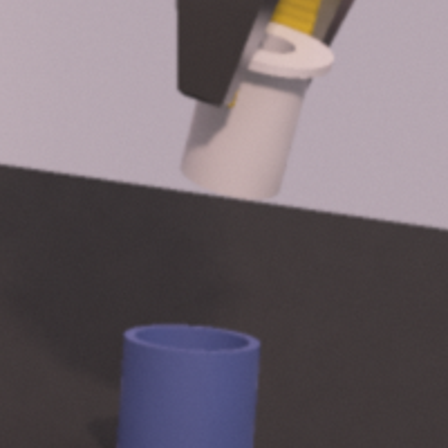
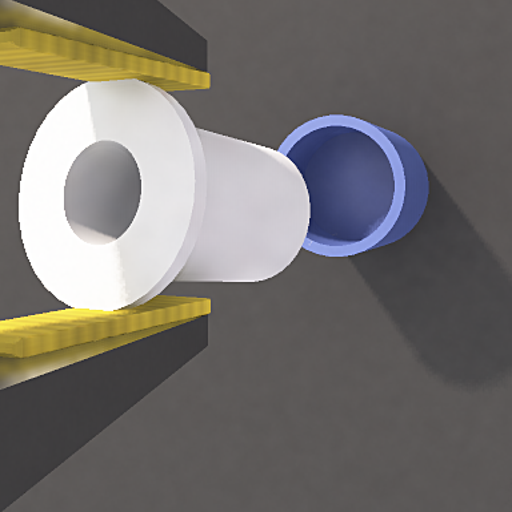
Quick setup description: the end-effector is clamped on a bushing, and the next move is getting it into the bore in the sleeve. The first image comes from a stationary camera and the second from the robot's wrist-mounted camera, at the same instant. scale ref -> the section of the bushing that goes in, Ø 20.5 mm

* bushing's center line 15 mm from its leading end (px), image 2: (184, 204)
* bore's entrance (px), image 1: (192, 338)
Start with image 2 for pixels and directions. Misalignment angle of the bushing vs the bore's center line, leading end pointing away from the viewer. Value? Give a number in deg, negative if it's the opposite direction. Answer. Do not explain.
-14
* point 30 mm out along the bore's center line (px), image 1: (202, 190)
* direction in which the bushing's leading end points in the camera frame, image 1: [-0.21, 0.90, 0.38]
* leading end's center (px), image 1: (229, 178)
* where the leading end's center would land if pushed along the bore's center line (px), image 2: (317, 209)
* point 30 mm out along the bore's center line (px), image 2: (280, 183)
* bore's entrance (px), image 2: (335, 186)
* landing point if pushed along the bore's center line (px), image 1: (218, 338)
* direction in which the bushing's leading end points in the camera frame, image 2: [0.43, 0.09, 0.90]
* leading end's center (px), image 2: (252, 213)
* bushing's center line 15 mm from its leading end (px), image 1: (247, 108)
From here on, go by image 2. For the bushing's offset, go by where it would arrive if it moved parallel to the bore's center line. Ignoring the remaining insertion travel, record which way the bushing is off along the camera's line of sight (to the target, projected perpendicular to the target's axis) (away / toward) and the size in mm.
Away, 3.7 mm
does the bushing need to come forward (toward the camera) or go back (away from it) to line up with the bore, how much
forward, 3.7 mm
